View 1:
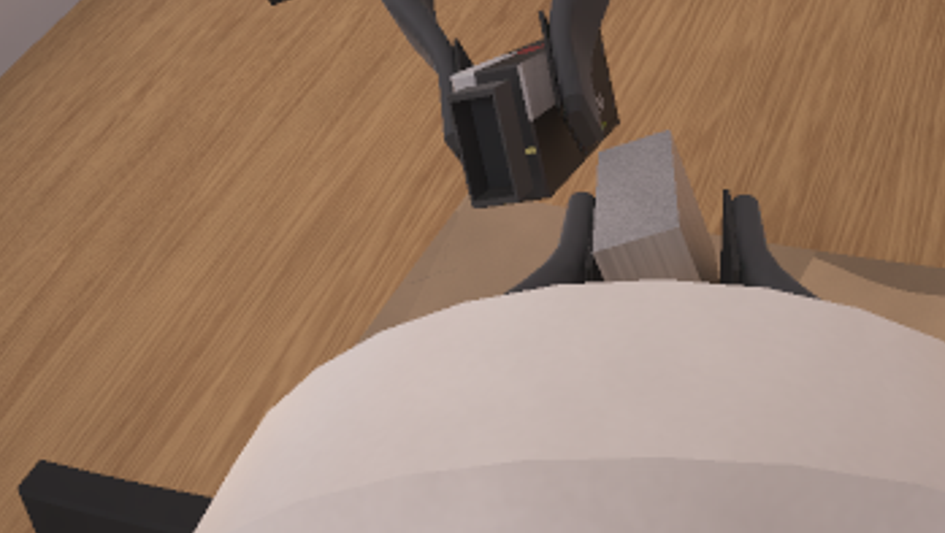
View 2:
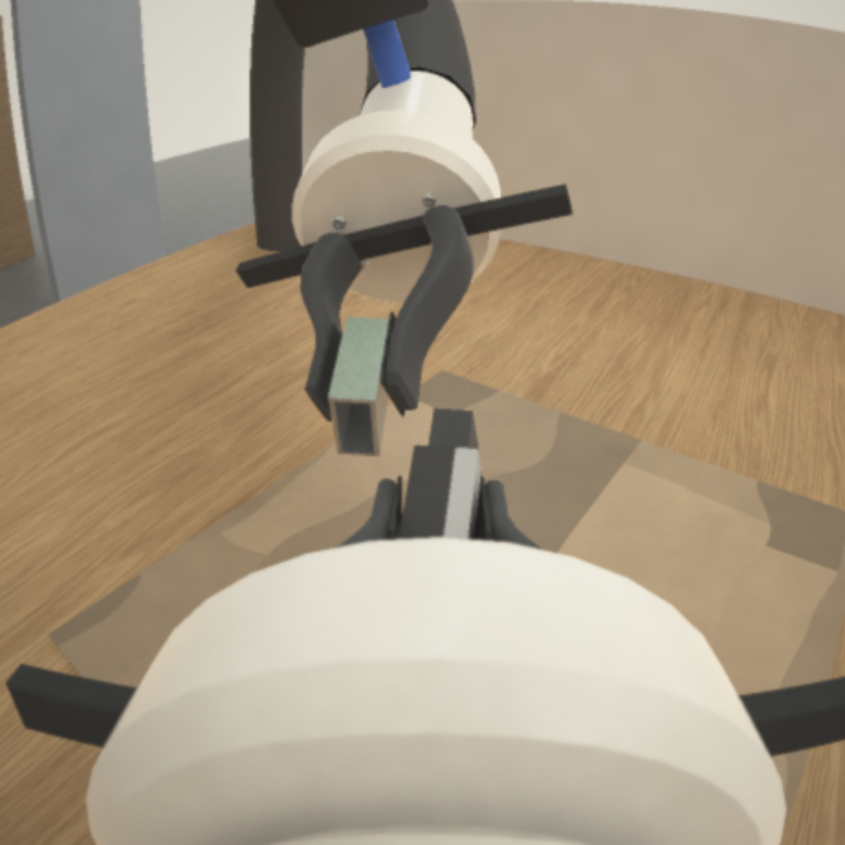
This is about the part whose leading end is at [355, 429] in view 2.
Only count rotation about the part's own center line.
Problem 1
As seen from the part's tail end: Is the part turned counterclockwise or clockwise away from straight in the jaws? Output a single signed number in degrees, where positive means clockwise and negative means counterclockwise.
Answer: -20
